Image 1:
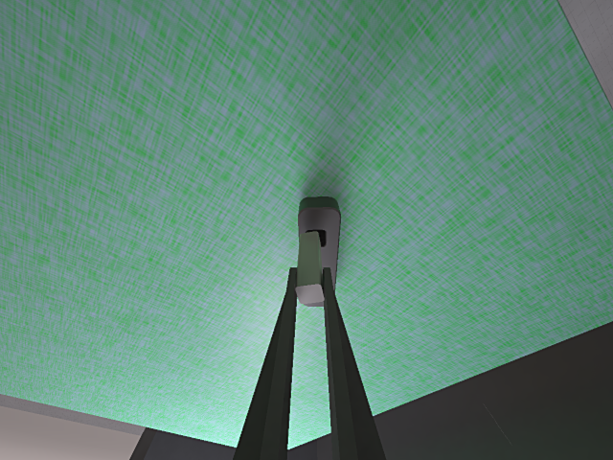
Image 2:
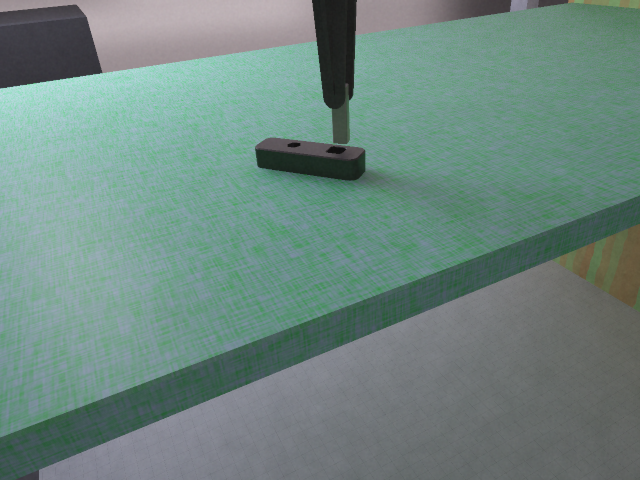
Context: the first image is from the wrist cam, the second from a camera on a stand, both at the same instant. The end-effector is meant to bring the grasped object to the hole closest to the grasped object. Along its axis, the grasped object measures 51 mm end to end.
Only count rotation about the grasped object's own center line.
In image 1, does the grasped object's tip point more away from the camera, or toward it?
Away
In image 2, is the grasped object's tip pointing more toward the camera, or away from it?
Away
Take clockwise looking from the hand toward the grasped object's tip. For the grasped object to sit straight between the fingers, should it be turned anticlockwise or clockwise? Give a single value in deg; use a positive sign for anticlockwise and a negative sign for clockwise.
-10.4
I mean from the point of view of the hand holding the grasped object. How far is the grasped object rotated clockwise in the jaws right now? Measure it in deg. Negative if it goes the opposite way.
-10.4
